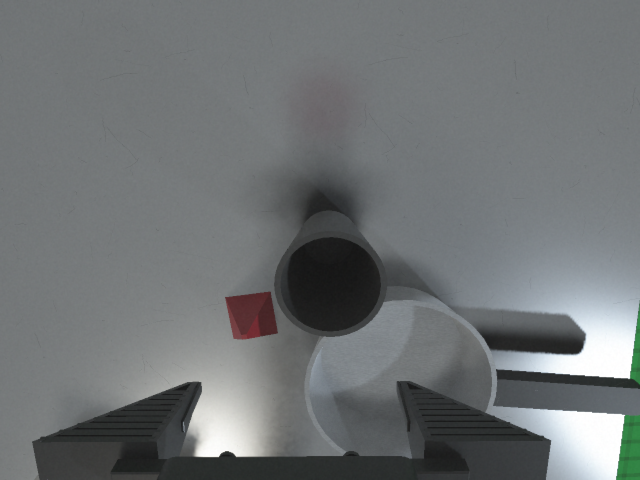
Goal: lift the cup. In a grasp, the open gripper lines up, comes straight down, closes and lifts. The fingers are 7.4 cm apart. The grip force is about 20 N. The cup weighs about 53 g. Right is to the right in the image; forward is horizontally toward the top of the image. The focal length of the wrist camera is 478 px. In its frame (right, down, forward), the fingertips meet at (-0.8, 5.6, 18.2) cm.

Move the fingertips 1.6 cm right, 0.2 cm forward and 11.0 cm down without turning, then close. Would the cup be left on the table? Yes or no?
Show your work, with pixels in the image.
Open fingertips: (272, 280) and (395, 280)
Their height above the table: 7.5 cm
Way in: clear.
The fingers overlap it by 2.2 cm from their tips.
Width at the pads: 6.1 cm
Once gripped, the pads press on it head-on.
Weight: about 53 g
Center of mass: (329, 258), 0.5 cm horizontally from the middle of where it's gripped
The pads can hold that.
Answer: No

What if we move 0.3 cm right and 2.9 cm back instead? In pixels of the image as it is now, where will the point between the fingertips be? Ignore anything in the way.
(308, 450)

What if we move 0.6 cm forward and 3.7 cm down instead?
(302, 327)

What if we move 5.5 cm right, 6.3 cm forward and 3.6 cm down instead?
(432, 205)

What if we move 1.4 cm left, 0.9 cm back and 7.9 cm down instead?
(280, 320)

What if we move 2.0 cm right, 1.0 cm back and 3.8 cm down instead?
(345, 359)

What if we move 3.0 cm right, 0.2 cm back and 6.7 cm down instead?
(363, 316)
